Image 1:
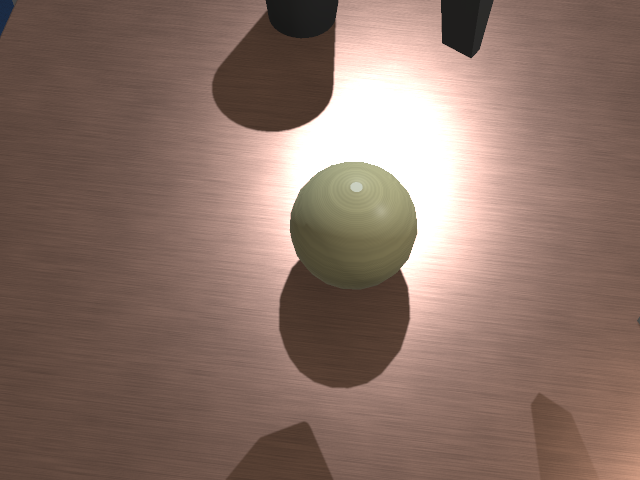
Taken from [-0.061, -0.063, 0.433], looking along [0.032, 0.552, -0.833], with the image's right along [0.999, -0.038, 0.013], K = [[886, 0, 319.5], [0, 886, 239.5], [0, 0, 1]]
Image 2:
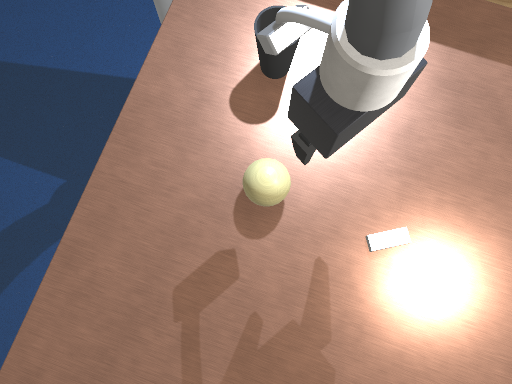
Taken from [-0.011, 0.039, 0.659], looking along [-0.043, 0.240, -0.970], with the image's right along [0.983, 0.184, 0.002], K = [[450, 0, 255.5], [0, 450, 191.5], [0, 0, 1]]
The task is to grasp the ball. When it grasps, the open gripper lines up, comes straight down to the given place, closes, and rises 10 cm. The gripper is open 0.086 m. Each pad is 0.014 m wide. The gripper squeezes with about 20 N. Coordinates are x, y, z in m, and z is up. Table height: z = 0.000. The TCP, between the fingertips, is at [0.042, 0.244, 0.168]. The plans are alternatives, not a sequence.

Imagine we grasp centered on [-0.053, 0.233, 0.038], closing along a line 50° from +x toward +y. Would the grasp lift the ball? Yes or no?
No

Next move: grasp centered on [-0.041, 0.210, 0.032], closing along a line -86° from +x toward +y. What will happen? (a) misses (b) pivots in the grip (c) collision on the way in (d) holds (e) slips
d

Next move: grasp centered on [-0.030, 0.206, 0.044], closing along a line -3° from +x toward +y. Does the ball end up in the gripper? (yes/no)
yes

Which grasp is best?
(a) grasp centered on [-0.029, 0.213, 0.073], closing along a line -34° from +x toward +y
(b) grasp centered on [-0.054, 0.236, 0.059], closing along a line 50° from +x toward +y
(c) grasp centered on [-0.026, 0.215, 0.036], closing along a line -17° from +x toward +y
(c)
